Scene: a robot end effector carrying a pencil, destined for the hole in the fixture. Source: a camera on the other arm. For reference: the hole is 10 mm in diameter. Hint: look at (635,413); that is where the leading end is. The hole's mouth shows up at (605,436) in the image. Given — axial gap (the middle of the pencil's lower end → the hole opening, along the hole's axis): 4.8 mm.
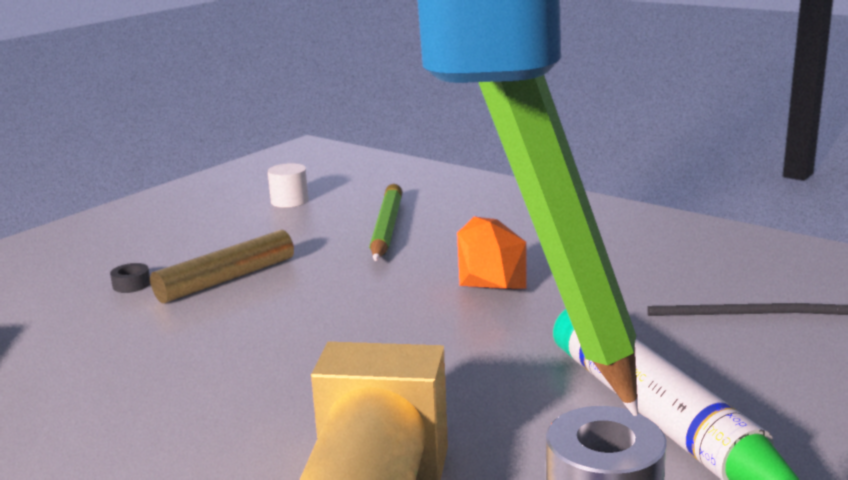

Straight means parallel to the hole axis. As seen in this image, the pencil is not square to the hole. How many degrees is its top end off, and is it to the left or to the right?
18 degrees, to the left
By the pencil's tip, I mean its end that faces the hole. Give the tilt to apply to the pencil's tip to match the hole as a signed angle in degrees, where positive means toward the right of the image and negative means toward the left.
-18°
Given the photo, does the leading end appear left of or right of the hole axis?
Right
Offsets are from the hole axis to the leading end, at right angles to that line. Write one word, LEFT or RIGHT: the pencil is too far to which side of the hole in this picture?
RIGHT
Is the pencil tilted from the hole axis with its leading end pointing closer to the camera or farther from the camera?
Farther
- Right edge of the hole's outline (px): (635,438)
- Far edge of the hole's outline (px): (606,420)
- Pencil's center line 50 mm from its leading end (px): (541,160)
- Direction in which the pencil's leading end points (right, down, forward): [0.37, 0.83, 0.43]
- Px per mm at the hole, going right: 5.9
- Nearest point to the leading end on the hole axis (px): (606,412)
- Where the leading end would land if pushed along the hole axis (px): (634,437)
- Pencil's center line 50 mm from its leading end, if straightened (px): (648,128)
